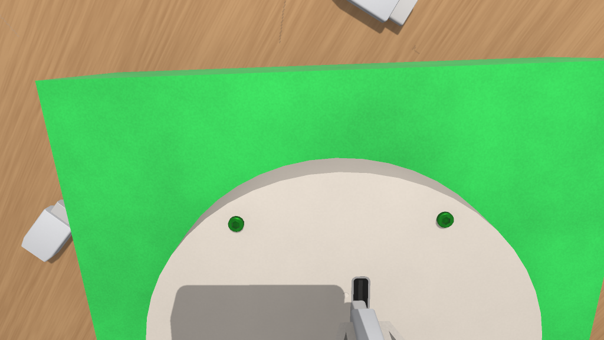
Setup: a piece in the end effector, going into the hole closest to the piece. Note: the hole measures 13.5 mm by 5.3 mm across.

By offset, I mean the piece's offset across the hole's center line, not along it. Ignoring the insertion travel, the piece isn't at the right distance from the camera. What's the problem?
It's too far from the camera.
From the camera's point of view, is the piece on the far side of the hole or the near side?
The far side
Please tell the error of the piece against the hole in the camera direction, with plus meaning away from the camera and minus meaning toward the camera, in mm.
+1.4 mm
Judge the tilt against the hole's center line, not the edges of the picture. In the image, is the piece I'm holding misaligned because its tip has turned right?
No
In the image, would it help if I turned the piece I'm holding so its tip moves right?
Yes
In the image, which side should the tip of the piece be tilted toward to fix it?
Right
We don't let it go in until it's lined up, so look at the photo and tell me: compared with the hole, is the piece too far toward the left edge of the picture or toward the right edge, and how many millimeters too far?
Toward the left edge, 2.6 mm
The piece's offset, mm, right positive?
-2.6 mm
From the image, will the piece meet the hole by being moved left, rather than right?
No
